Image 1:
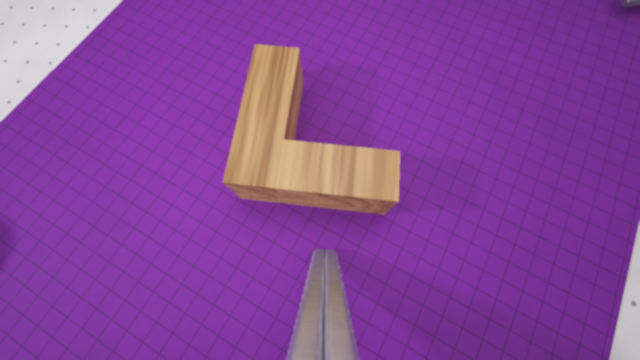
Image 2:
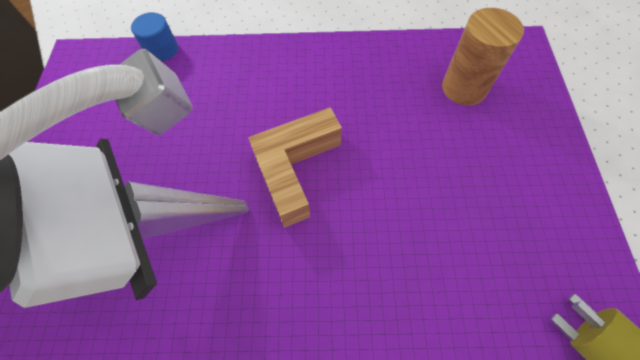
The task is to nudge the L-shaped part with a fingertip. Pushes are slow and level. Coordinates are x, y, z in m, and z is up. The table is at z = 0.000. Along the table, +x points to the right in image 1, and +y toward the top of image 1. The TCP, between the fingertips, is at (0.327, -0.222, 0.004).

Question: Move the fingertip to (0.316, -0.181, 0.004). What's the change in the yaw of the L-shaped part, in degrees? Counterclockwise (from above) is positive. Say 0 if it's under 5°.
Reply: 0
